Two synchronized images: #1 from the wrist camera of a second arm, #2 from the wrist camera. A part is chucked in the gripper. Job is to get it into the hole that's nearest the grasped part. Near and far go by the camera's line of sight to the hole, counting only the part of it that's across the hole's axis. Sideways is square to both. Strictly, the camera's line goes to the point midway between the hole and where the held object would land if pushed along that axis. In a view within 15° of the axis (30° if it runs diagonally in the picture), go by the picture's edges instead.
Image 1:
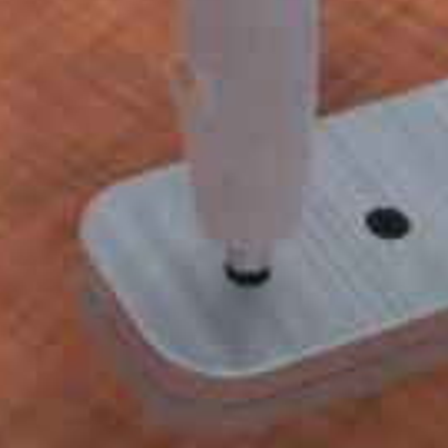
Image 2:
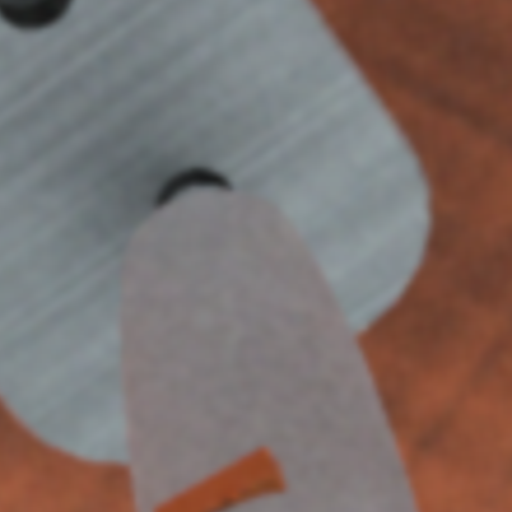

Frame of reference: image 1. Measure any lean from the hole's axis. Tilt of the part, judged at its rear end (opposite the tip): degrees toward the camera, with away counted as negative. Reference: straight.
-4°
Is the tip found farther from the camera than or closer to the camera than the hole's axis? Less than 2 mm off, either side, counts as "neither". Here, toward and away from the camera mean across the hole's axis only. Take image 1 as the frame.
neither
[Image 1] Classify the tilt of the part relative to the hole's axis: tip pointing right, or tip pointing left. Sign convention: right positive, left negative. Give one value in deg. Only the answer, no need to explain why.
10
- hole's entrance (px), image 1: (247, 269)
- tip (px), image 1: (249, 258)
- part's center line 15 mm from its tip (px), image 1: (248, 136)
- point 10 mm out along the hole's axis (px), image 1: (263, 197)
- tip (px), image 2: (200, 216)
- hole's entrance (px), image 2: (195, 205)
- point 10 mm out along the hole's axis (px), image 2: (235, 273)
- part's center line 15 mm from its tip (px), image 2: (238, 366)
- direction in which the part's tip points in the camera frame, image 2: [0.00, -0.55, 0.84]
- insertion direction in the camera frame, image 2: [-0.08, -0.39, 0.92]
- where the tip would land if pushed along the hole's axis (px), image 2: (194, 206)
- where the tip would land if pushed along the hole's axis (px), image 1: (247, 269)
